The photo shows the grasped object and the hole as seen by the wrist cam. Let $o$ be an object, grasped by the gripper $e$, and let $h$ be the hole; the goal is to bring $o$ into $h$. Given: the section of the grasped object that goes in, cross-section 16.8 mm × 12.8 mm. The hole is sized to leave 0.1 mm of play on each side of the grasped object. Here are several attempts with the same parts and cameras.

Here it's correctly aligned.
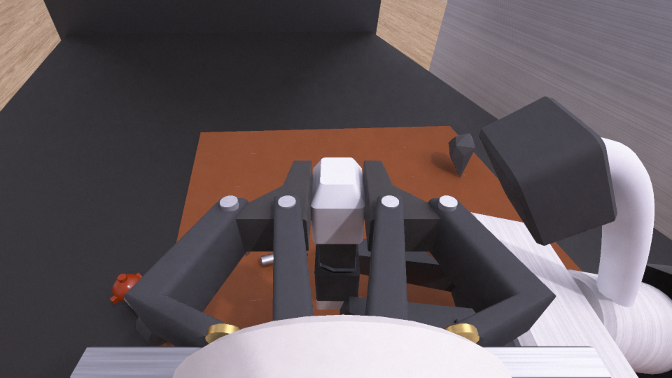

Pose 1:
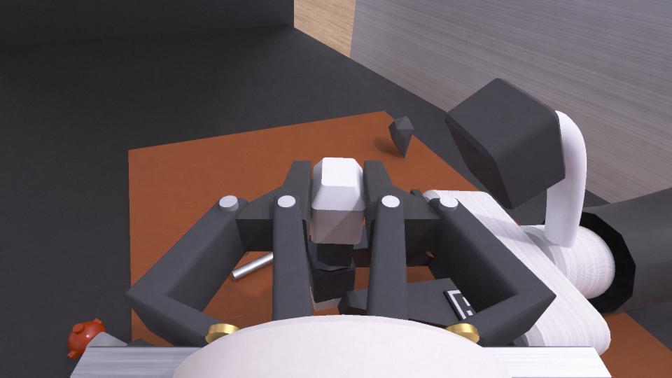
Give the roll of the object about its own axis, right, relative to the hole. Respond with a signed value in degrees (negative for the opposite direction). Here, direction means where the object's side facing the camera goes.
-15

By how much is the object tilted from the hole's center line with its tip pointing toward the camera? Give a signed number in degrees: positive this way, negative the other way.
-1

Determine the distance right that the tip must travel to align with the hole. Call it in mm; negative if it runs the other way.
-2.1
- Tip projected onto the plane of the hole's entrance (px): (333, 250)
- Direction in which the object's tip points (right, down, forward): [-0.04, 0.73, 0.68]
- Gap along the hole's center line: 1.6 mm

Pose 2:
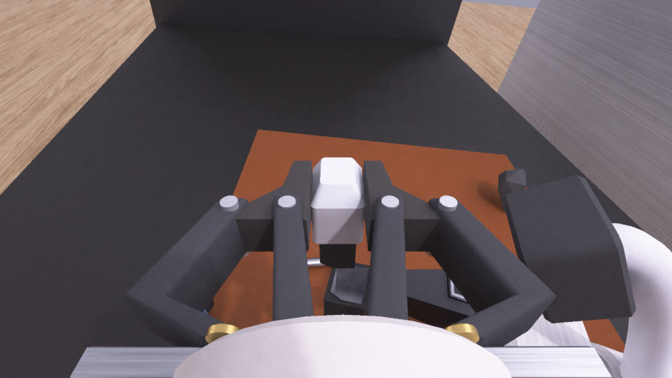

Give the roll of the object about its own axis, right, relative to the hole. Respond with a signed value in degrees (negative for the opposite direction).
13

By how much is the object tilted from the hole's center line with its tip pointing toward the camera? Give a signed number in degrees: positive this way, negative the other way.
1

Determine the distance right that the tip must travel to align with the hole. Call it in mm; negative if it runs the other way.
5.6
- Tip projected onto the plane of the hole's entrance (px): (335, 276)
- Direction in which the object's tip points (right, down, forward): [0.00, 0.76, 0.65]
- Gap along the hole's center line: 16.8 mm

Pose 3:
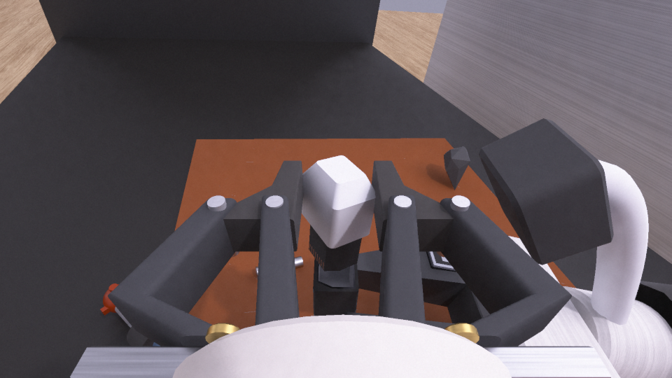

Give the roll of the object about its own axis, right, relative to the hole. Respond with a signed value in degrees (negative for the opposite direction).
31

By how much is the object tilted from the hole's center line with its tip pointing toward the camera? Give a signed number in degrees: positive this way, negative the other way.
3

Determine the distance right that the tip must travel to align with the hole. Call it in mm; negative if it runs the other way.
2.1
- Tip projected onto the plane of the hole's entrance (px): (330, 264)
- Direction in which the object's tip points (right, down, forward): [-0.09, 0.80, 0.59]
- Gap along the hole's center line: 5.9 mm

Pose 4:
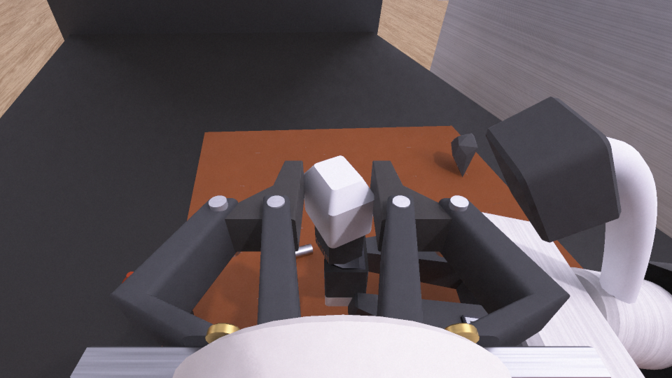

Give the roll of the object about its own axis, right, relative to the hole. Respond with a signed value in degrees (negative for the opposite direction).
28

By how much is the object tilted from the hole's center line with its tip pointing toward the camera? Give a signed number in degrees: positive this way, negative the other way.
-4

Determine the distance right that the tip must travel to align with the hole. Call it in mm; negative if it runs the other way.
3.6
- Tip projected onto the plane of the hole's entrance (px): (336, 250)
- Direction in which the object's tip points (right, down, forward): [0.00, 0.72, 0.70]
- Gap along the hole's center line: 2.3 mm

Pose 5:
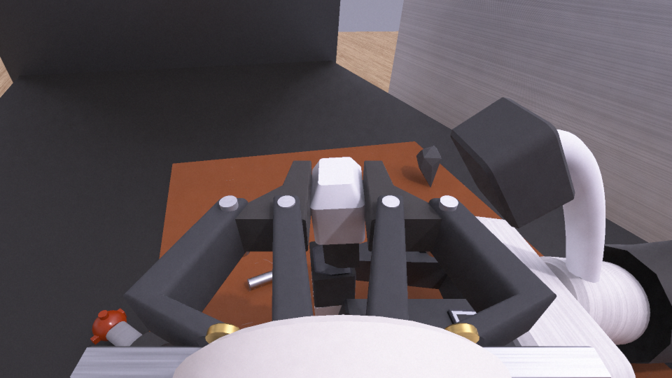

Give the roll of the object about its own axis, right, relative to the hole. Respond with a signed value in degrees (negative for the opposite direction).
-7

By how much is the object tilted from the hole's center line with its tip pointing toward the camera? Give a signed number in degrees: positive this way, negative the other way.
-5

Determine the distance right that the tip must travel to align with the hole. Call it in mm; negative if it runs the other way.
-4.1
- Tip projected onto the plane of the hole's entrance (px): (341, 261)
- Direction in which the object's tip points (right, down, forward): [0.06, 0.76, 0.65]
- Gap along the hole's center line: 6.5 mm
